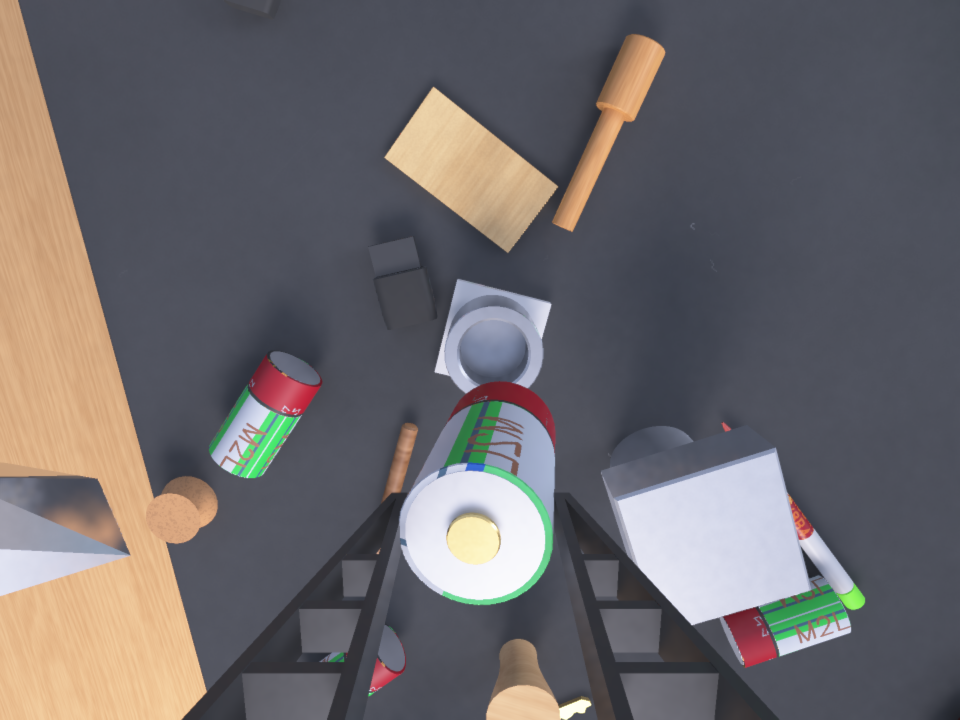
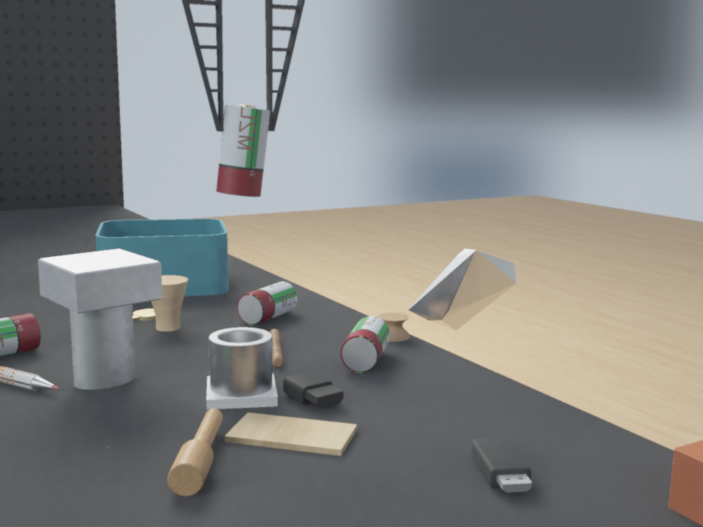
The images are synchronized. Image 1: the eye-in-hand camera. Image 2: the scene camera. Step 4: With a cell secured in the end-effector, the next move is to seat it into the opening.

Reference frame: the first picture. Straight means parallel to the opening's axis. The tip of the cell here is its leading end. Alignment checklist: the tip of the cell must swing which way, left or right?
left
